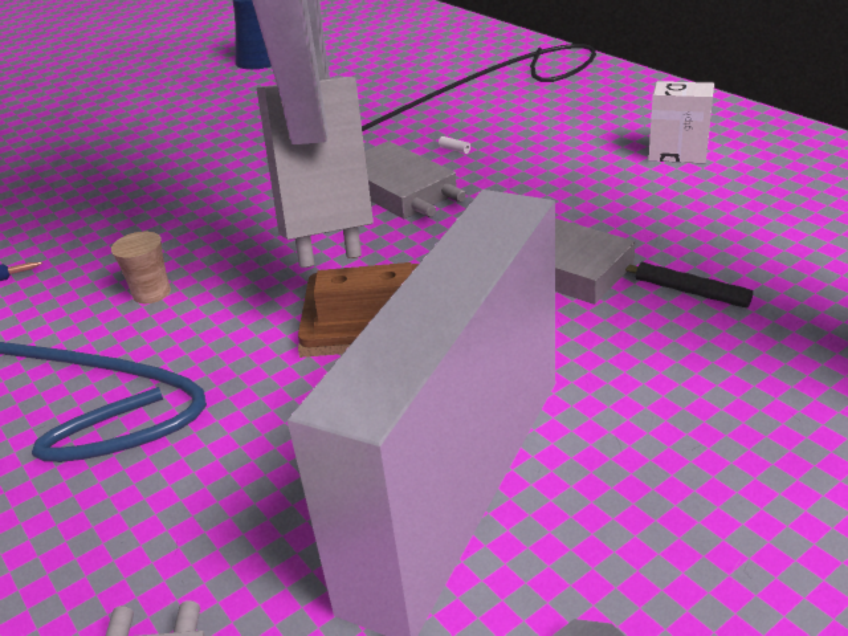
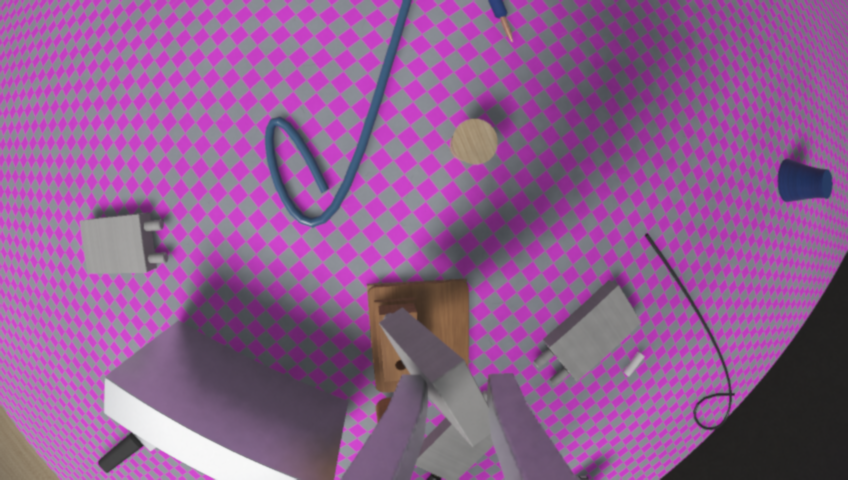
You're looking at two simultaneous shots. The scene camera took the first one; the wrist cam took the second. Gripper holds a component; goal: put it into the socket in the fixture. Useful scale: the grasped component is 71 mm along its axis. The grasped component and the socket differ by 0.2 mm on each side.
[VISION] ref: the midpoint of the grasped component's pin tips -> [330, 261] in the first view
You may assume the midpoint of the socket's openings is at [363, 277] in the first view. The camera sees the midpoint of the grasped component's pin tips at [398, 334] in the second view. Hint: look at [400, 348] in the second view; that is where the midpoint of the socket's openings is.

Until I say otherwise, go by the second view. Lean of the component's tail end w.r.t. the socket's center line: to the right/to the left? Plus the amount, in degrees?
Right, 15 degrees
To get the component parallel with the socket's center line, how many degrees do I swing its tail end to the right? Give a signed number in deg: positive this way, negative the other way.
-15
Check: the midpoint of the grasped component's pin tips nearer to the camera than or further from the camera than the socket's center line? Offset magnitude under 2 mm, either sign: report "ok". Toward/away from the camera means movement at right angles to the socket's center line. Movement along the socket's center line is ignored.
Nearer
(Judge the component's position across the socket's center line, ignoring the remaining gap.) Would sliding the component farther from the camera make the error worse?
No
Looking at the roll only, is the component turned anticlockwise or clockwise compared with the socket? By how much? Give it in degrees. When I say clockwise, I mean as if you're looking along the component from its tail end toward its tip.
Anticlockwise, 25 degrees
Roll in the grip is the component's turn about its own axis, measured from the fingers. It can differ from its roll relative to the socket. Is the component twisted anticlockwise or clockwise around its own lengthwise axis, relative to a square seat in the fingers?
Anticlockwise
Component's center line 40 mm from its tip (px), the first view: [317, 163]
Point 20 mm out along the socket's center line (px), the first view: [357, 234]
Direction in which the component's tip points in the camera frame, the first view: [0.10, 0.95, 0.30]
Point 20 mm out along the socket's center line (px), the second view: [403, 366]
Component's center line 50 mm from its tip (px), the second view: [442, 380]
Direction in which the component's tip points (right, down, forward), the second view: [-0.38, -0.12, 0.91]
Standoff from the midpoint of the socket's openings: 9.2 mm
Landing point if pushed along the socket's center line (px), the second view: [397, 327]
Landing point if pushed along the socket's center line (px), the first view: [334, 281]
